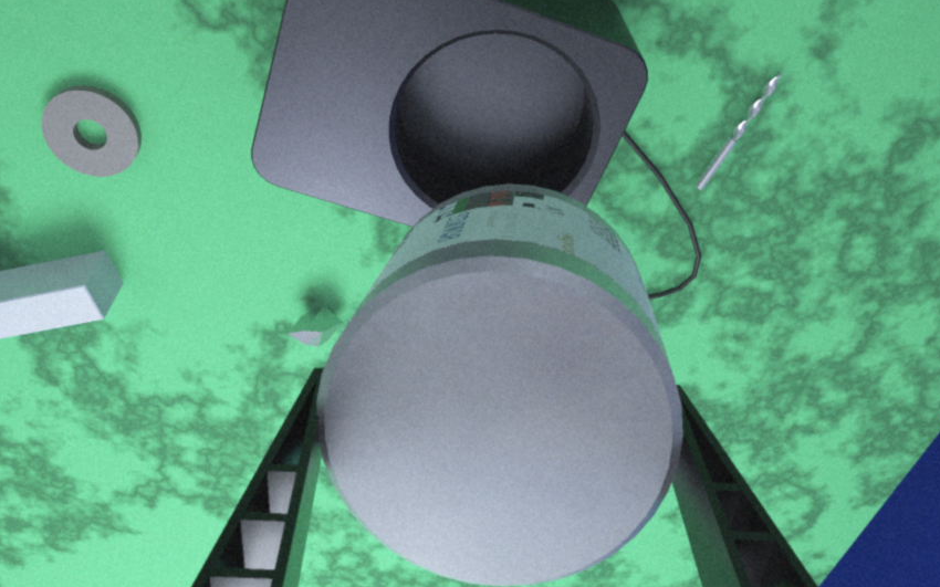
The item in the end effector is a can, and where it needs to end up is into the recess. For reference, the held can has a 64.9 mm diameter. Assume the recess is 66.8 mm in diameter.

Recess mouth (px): (494, 134)
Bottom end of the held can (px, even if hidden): (511, 312)
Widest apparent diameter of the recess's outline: 200 px
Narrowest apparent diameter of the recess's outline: 183 px
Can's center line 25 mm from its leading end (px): (506, 350)
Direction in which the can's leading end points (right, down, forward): [0.10, -0.32, 0.94]
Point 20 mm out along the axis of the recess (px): (496, 162)
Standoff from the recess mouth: 95 mm
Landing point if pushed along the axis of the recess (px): (495, 144)
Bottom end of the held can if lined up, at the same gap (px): (509, 301)
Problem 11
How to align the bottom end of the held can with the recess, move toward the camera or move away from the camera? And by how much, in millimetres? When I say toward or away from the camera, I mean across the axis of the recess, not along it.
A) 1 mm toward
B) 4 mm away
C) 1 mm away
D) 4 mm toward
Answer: D
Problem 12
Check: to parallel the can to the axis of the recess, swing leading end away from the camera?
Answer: No
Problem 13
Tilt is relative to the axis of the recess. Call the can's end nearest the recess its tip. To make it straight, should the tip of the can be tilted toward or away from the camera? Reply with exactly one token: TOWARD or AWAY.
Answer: TOWARD
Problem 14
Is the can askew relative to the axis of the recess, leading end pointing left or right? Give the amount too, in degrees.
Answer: 4 degrees right
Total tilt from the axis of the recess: 18 degrees
